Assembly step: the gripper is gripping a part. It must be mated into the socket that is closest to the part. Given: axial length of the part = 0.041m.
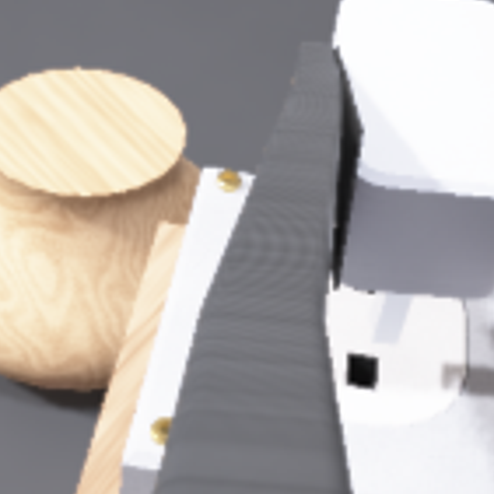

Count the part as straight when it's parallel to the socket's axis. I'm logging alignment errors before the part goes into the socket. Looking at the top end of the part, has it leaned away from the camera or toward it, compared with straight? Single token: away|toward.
toward
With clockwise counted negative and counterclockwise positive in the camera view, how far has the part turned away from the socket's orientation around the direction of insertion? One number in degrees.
+6.8°
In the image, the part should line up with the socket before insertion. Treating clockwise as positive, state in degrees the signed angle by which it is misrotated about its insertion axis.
-6.8°
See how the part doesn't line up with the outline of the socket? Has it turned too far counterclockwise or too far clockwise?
counterclockwise
